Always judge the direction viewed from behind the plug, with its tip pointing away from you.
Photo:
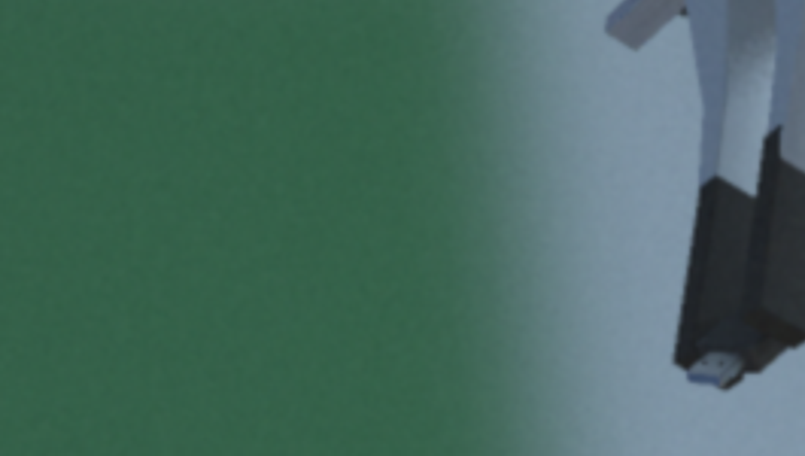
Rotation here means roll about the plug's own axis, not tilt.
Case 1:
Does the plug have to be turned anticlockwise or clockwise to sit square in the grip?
clockwise
